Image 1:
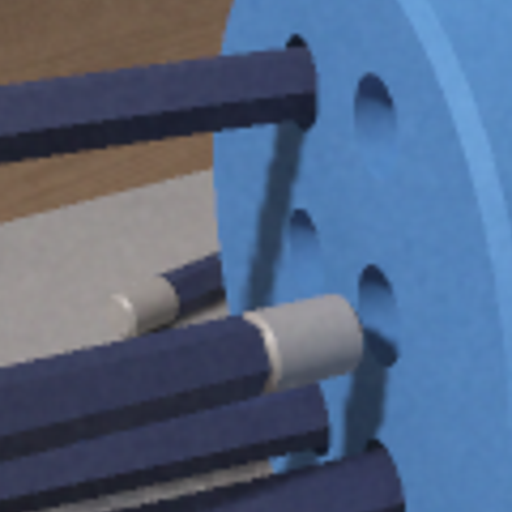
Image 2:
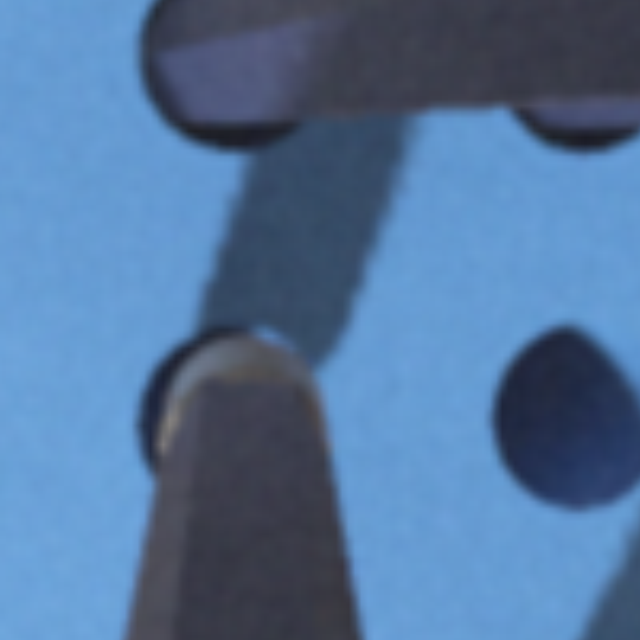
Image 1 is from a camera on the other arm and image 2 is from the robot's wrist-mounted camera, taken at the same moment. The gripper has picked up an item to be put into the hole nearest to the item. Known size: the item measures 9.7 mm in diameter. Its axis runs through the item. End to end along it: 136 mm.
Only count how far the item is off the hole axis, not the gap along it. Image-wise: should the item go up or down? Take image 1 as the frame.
Up
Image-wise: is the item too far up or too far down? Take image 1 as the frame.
Too far down
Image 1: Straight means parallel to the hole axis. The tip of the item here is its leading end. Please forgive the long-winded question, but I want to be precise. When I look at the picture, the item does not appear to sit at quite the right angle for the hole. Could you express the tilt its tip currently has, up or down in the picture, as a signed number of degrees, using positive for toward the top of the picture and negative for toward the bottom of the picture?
+2°
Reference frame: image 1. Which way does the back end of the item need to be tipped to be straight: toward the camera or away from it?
The back end needs to be tipped away from the camera.
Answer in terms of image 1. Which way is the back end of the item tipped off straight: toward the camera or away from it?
The back end is tipped toward the camera.
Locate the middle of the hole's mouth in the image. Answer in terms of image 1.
(379, 316)
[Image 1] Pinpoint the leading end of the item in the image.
(345, 332)
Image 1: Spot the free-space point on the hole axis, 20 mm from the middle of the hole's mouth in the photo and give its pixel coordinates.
(222, 347)
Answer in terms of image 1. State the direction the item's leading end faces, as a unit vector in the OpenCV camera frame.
[0.73, -0.18, 0.66]
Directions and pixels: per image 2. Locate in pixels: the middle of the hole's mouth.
(232, 423)
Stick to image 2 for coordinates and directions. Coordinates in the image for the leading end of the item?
(246, 411)
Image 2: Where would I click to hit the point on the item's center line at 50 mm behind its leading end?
(244, 621)
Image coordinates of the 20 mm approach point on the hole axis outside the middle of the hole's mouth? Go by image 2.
(303, 463)
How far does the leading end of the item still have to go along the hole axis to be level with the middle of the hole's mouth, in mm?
4 mm
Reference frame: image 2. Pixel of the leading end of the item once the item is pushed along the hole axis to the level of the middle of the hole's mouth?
(232, 403)
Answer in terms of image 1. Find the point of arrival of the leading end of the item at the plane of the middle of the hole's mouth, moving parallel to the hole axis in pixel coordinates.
(379, 325)
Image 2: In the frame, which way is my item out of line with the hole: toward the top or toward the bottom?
top
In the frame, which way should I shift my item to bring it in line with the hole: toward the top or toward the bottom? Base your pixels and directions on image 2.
bottom
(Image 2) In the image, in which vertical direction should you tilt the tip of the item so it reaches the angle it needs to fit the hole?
Down
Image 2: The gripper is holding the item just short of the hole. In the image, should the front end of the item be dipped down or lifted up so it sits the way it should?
down
